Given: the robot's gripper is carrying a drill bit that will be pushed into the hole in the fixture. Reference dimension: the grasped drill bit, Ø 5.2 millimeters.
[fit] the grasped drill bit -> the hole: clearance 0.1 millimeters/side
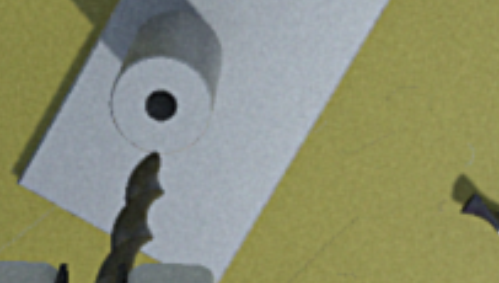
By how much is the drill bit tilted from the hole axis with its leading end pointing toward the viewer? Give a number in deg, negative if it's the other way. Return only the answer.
0

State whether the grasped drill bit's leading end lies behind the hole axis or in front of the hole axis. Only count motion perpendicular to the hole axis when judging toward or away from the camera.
in front

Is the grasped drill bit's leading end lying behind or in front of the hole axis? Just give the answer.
in front

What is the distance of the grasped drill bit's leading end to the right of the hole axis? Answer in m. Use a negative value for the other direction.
0.001
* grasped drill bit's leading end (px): x=151, y=168
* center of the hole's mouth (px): x=161, y=105
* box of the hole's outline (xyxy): [144, 89, 177, 121]
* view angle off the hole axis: 21°
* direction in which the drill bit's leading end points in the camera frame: [0.06, -0.16, 0.99]
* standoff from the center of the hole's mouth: 0.037 m
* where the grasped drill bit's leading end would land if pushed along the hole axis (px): x=177, y=79
